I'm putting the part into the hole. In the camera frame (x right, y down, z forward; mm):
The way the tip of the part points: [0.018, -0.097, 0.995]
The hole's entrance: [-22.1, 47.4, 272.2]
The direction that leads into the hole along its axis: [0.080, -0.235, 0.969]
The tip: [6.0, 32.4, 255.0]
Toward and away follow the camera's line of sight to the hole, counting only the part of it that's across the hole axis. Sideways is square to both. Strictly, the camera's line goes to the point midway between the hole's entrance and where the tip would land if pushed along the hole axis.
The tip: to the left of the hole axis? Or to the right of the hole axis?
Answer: Right
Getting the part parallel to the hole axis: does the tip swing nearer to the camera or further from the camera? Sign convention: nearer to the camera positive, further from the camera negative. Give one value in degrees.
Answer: 9
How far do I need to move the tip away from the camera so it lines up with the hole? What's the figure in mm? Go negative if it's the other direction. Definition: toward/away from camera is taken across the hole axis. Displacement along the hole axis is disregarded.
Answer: 25.6
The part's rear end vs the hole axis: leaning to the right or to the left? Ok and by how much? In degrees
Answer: 1 degree right
